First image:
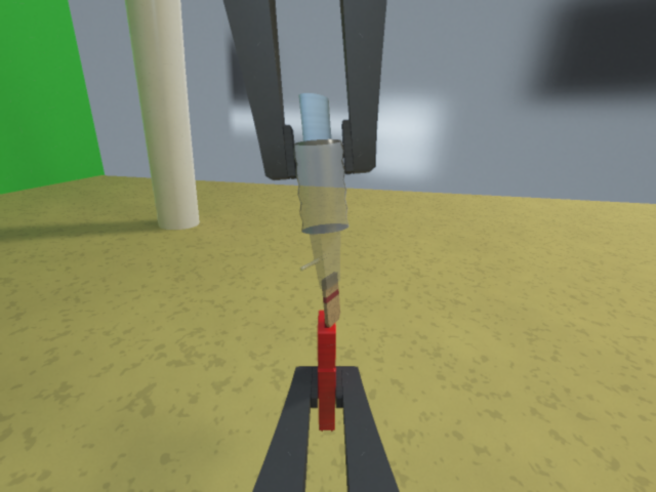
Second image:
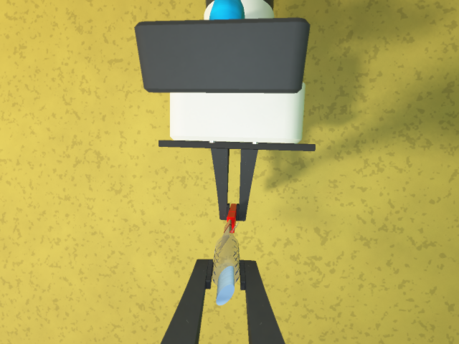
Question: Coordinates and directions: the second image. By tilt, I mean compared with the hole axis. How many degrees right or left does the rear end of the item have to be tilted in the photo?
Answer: 6° left.
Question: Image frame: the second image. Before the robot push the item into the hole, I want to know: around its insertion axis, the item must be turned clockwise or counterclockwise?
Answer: Counterclockwise
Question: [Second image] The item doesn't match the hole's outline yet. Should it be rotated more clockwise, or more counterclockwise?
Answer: It should be rotated more counterclockwise.
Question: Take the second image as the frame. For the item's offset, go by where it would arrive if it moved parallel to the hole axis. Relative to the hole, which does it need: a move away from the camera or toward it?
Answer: away
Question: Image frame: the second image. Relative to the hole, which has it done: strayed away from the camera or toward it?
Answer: toward
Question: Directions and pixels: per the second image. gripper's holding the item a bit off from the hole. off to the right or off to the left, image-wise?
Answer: to the left
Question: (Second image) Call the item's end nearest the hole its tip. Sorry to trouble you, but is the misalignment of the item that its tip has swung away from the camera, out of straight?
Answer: No
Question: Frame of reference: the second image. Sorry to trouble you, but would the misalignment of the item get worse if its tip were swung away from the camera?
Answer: No
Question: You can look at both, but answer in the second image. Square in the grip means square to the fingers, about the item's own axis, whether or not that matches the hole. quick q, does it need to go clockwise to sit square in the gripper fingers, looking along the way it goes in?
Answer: no
